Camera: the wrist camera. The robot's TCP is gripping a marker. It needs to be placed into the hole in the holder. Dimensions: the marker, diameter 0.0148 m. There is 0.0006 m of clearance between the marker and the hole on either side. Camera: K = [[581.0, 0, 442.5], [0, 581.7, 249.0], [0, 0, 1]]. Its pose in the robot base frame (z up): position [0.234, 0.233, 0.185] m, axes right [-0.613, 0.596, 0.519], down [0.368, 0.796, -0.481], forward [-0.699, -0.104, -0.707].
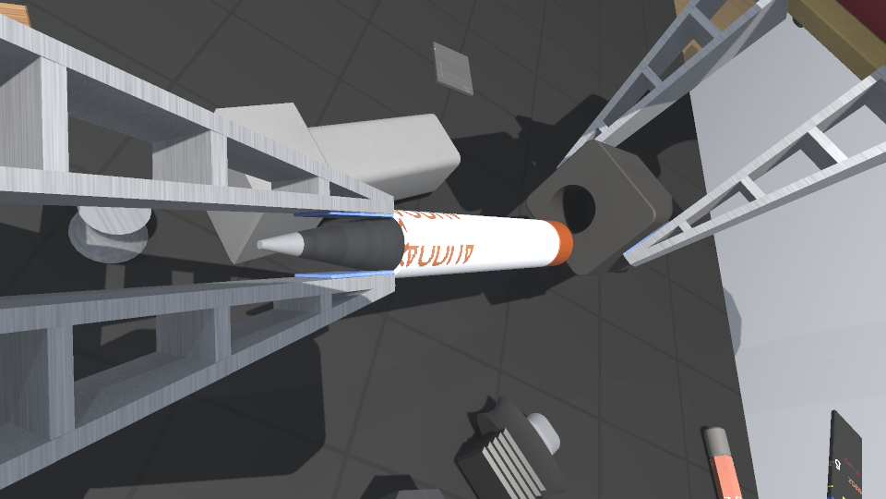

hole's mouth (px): [571, 209]
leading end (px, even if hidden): [553, 243]
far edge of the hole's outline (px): [549, 208]
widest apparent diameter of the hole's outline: 50 px
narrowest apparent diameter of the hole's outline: 46 px
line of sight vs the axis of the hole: 23°
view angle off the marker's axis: 25°
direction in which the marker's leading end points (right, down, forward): [0.58, -0.01, 0.81]
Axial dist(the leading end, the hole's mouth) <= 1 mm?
yes
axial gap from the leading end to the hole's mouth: 0 mm
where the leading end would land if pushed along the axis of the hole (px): [553, 243]
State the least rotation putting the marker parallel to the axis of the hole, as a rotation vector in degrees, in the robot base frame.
[0, 0, 0]
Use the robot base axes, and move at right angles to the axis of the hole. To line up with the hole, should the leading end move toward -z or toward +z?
+z
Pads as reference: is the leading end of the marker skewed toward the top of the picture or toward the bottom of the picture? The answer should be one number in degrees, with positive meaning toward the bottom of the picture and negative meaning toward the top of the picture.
0
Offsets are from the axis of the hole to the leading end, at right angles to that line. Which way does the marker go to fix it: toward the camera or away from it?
Toward the camera, 6 mm.
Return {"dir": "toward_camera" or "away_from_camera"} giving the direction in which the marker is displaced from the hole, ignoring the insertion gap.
{"dir": "away_from_camera"}
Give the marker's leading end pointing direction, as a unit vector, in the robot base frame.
[-0.93, 0.26, -0.27]
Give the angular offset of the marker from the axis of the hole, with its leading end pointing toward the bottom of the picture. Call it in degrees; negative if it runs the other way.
0
